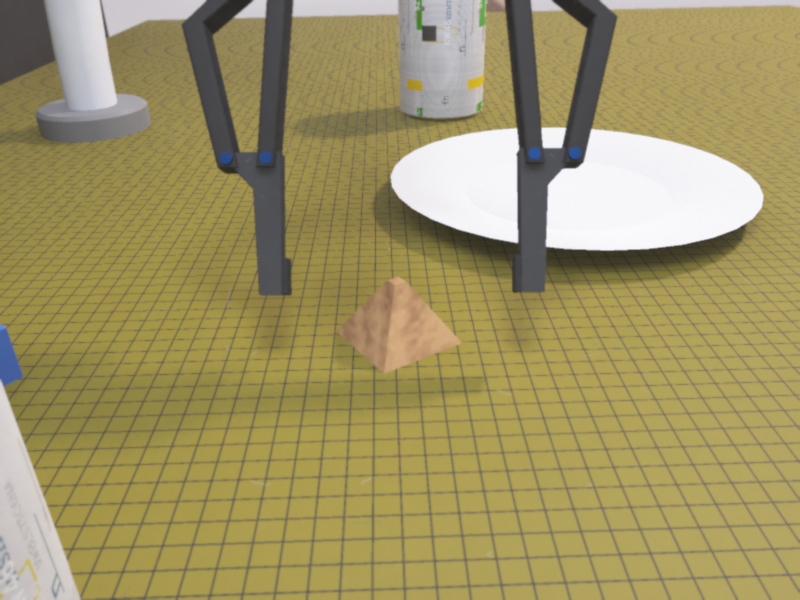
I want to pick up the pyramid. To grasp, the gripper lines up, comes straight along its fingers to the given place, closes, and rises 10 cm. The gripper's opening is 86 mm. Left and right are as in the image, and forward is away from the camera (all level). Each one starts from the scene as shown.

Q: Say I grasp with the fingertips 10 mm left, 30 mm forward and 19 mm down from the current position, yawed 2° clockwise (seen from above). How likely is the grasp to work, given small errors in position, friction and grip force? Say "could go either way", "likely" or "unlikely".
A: unlikely

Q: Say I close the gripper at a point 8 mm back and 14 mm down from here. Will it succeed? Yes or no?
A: No

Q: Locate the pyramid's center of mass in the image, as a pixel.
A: [397, 321]
